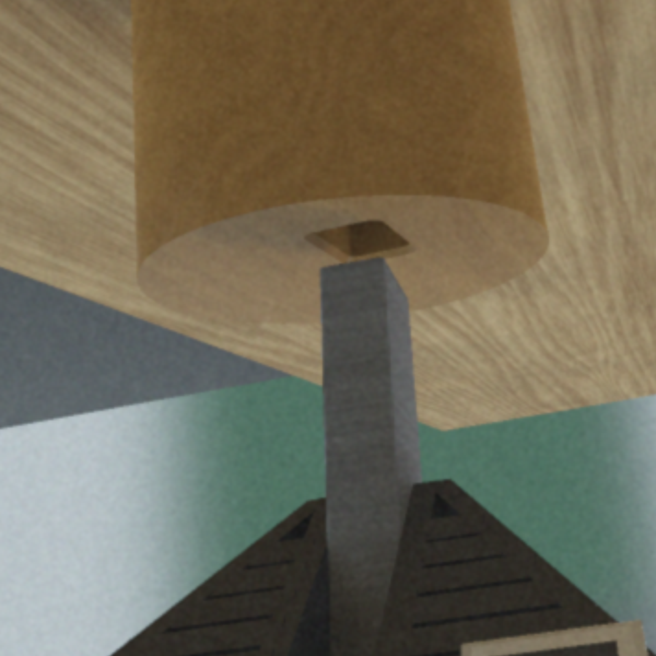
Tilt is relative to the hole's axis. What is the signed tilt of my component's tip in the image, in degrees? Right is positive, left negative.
2.5°

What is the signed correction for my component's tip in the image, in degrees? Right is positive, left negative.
-2.5°

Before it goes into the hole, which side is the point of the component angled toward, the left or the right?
It's angled toward the right.

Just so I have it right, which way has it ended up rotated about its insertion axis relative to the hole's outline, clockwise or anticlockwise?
Clockwise

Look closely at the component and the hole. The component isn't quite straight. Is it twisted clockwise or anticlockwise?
clockwise

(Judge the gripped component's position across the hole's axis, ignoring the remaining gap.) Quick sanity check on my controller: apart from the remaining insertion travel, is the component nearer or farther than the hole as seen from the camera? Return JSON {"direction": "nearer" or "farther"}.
{"direction": "nearer"}

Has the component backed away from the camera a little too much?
No

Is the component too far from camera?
No

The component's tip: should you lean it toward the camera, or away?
toward
